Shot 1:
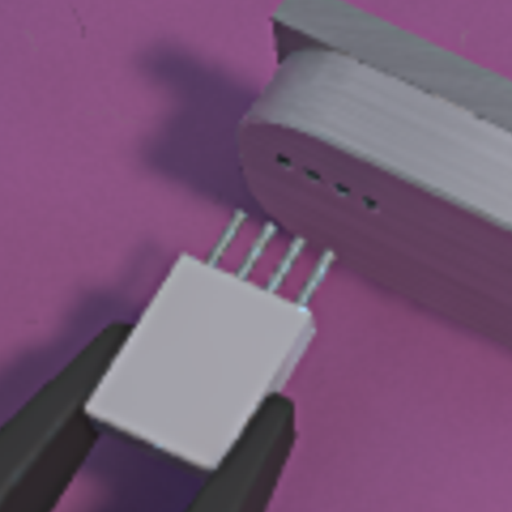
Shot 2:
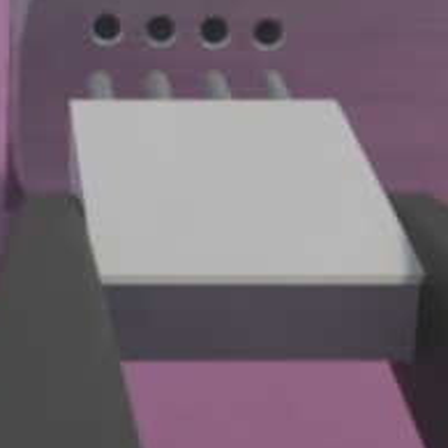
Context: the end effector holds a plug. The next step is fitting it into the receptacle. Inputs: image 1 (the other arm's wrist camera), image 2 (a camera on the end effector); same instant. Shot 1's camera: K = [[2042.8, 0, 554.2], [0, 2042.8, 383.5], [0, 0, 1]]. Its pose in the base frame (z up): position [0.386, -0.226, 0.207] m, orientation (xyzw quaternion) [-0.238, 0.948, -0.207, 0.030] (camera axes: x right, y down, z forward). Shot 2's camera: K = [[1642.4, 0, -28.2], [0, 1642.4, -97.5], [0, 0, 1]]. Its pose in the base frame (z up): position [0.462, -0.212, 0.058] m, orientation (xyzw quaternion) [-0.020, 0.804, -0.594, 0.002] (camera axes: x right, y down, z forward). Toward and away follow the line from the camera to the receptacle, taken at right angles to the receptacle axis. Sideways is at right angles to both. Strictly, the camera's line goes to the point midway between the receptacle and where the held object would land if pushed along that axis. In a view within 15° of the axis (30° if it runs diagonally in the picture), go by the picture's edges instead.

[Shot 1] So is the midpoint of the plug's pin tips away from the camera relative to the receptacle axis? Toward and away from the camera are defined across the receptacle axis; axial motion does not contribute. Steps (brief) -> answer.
Shot 1: tip at (285,233), receptacle at (326,182)
Shot 2: tip at (184,81), receptacle at (187,31)
Let g be the gap along the axis, d the offset away from shot 1's camera, and s the offset to the right in shot 1
s ≈ -0.6 mm
In shot 1 it looks 6.8 mm out along the axis: 0.92 g + 0.4 d = 6.8
In shot 2 it looks 3.0 mm out along the axis: 0.38 g + 0.76 d + 0.53 s = 3.0
Solving: g = 7.0 mm, d = 0.9 mm
=> Yes
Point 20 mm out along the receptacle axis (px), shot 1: (226,333)
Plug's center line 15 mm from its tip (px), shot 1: (214,350)
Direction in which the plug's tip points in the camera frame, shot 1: [0.43, -0.82, 0.38]
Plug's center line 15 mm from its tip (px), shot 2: (219,196)
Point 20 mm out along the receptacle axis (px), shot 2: (221,168)
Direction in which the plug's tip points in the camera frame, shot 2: [0.00, -0.30, 0.95]
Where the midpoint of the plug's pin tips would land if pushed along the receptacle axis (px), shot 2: (174,39)
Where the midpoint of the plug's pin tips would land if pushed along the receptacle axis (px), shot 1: (320,182)
